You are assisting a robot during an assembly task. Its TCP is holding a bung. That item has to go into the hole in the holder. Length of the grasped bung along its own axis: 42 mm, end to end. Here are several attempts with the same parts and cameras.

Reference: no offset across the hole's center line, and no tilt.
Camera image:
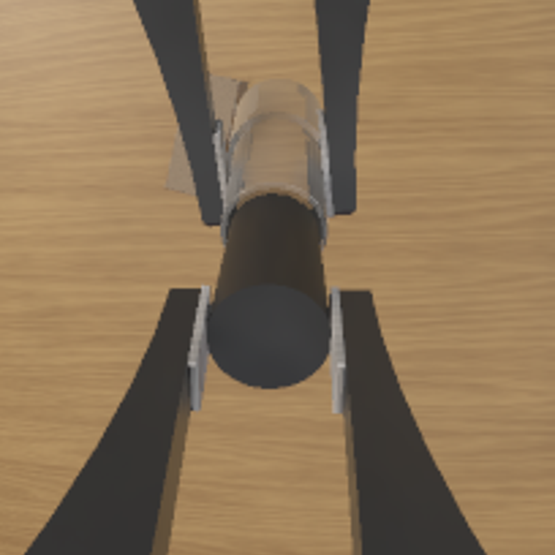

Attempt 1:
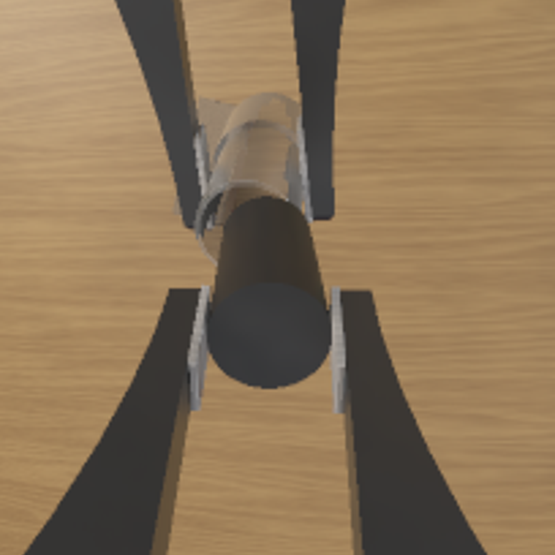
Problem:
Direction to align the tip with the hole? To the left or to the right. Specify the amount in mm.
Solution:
left, 4.7 mm

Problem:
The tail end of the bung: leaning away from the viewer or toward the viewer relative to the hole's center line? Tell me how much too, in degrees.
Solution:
away, 1 degree

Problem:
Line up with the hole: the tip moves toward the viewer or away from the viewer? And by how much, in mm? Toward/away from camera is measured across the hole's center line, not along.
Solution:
away, 1.0 mm

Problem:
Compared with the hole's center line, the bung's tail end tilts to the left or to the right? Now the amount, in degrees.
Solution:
right, 5 degrees
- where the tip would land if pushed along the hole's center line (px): (268, 230)
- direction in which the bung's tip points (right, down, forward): [-0.01, -0.40, 0.92]

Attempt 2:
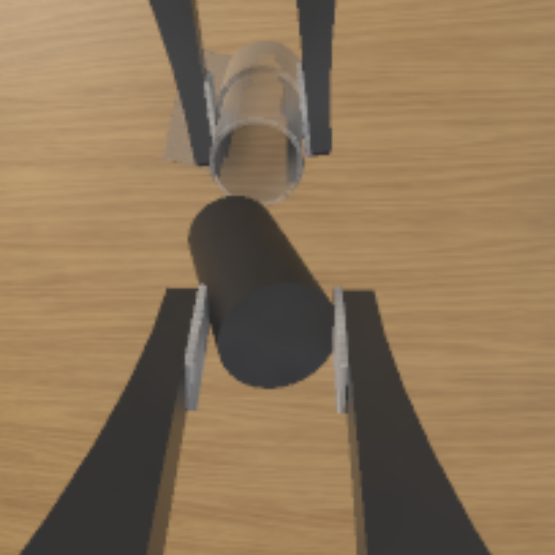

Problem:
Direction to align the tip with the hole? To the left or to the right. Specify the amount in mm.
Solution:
right, 3.6 mm

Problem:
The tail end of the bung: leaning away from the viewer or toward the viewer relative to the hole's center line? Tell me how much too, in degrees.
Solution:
toward, 2 degrees

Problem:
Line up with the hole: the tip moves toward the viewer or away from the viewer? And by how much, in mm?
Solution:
toward, 5.1 mm

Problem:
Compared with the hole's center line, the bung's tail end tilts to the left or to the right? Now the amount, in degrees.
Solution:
right, 15 degrees
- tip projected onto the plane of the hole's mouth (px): (240, 180)
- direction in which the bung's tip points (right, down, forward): [-0.24, -0.41, 0.88]

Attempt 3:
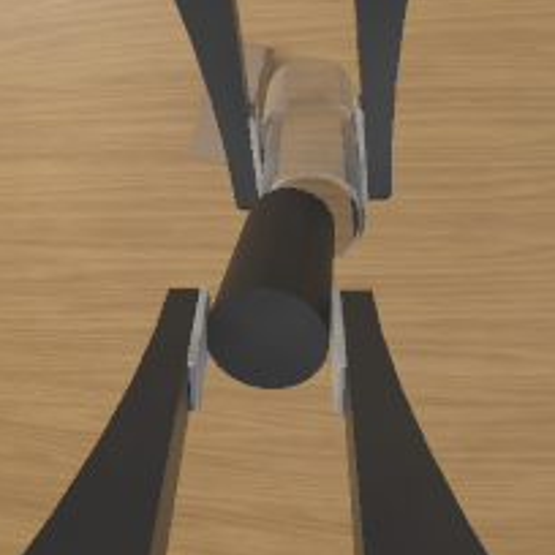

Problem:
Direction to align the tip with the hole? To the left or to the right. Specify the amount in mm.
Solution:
right, 4.5 mm

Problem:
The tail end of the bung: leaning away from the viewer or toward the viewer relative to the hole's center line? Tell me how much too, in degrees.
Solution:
0 degrees

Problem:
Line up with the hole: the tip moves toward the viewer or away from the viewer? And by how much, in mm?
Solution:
toward, 1.1 mm

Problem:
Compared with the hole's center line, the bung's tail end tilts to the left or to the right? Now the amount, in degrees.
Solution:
left, 5 degrees
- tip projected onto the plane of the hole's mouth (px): (290, 225)
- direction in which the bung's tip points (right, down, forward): [0.13, -0.47, 0.87]
